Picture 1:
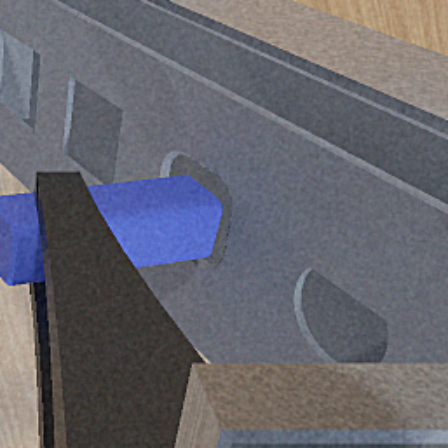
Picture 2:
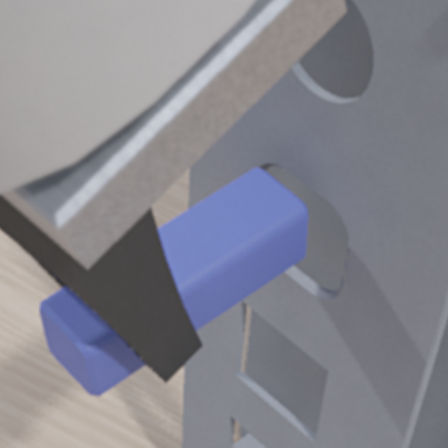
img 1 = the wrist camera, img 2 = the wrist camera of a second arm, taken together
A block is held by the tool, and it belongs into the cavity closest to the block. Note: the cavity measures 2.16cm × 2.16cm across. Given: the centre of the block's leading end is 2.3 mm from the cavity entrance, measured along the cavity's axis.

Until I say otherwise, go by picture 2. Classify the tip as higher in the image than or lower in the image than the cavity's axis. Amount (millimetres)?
5 mm higher
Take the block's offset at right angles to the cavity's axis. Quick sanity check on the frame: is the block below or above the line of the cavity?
Above
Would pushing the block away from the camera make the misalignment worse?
No
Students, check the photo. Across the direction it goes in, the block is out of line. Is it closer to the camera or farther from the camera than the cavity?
Closer
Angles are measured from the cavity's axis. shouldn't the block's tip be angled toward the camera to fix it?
no
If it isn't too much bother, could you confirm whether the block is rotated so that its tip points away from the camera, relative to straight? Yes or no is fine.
No
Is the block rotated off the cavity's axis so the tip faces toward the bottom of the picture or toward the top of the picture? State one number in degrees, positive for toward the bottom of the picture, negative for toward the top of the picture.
0
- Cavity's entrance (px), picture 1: (191, 209)
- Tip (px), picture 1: (199, 215)
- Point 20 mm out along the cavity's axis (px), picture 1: (114, 228)
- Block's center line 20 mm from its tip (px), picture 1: (117, 225)
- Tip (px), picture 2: (283, 211)
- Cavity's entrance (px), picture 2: (297, 232)
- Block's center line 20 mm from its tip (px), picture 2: (194, 268)
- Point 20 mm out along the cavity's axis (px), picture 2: (216, 286)
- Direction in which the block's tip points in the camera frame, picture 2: [0.76, -0.54, 0.36]
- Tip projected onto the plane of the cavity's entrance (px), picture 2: (292, 205)
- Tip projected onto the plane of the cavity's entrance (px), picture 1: (208, 213)
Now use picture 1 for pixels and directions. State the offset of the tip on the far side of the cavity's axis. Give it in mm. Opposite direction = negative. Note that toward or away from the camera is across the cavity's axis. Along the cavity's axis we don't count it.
-5
